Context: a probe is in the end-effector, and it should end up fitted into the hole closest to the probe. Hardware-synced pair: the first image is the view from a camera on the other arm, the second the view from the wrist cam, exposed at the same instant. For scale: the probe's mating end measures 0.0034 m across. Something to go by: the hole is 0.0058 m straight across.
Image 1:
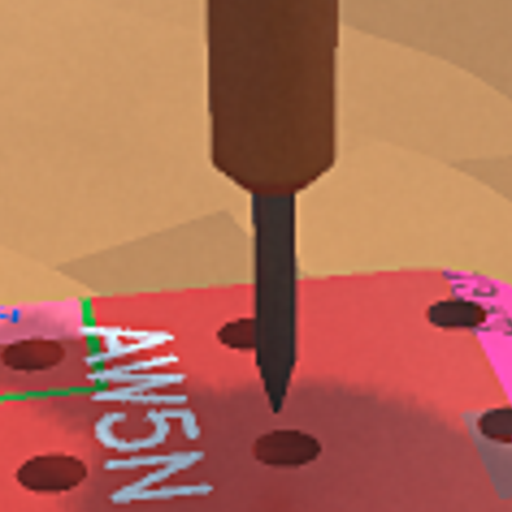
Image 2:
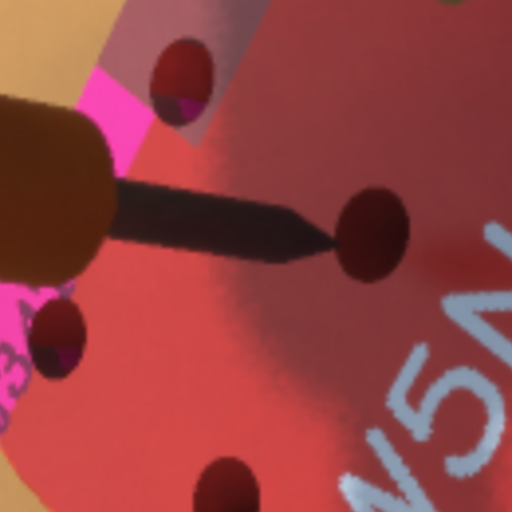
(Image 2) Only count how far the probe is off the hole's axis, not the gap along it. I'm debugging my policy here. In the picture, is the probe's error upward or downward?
Downward
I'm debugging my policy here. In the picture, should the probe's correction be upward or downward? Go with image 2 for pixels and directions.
Upward
